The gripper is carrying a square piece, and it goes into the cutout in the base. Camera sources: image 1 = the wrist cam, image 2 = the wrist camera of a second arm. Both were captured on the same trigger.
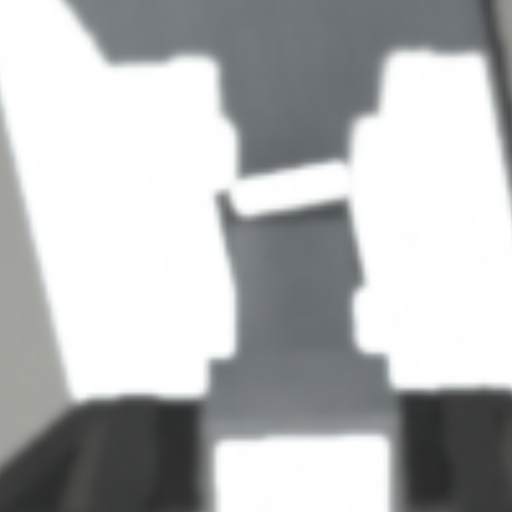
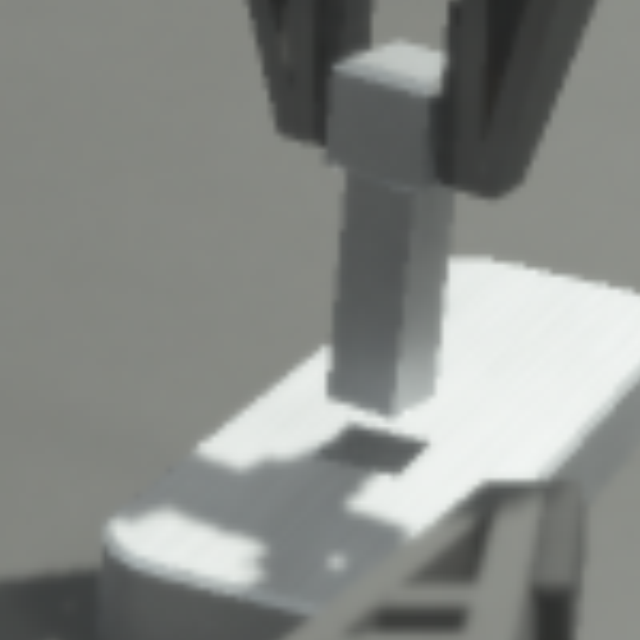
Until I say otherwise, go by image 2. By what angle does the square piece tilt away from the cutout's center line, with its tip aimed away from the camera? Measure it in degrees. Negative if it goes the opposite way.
0
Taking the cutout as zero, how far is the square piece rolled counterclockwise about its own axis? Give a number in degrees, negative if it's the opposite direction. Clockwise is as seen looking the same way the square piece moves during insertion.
-10
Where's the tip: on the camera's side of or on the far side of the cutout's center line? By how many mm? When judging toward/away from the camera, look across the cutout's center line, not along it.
Far side, 0.4 mm
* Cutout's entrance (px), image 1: (290,240)
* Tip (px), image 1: (291,276)
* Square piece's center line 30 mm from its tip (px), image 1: (301,479)
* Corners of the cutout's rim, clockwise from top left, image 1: (212,191), (343,166), (368,288), (238,312)
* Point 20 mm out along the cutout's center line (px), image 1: (296,361)
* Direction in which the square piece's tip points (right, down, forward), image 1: [-0.04, -0.31, 0.95]
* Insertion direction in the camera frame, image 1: [-0.04, -0.31, 0.95]
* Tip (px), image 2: (380,398)
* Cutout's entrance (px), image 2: (372,447)
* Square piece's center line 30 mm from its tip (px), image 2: (408,107)
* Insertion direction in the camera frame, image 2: [-0.13, 0.94, 0.32]
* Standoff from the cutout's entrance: 5.2 mm
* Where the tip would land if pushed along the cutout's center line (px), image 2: (375,446)
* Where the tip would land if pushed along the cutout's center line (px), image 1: (289,246)
